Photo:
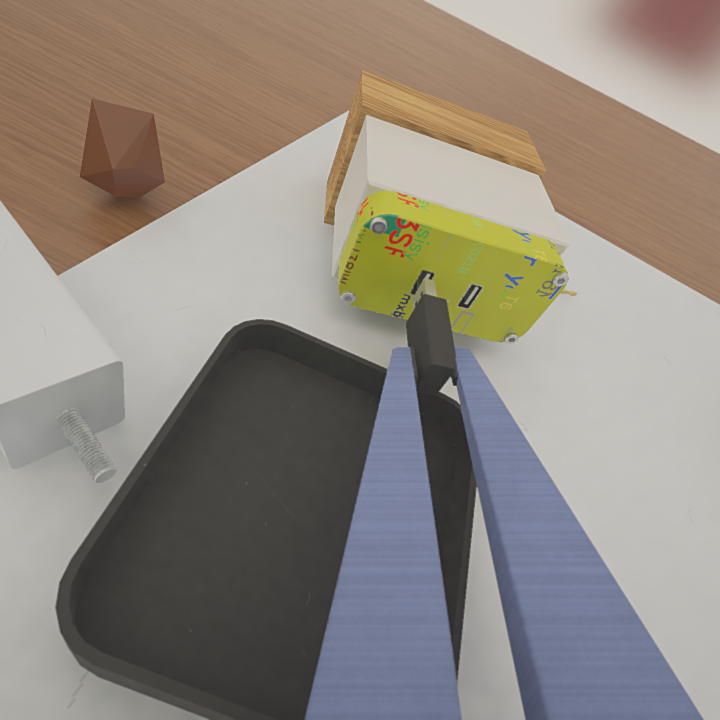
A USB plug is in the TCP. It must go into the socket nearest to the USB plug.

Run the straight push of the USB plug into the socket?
Yes. It's lined up and straight, so guide it straight in.
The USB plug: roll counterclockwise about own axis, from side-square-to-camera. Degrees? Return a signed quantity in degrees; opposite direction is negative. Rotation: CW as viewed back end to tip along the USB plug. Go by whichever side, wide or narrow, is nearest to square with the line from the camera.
-30
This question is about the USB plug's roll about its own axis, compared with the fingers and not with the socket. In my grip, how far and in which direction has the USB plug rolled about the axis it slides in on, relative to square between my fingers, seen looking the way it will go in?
19° clockwise
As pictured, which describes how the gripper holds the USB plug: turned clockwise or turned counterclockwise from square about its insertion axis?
It's held turned clockwise from square.
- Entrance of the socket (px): [422, 283]
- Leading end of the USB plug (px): [423, 290]
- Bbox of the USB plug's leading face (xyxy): [411, 277, 434, 302]
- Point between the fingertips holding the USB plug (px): [430, 351]
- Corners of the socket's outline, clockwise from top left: [422, 270], [434, 273], [421, 296], [409, 293]
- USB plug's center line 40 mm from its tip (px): [432, 369]
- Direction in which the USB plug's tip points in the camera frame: [0.00, -0.76, 0.65]
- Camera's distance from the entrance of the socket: 20.0 cm
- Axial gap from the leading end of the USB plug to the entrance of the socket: 3.9 mm
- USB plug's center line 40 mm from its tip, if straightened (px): [433, 368]
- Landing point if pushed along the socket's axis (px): [422, 283]
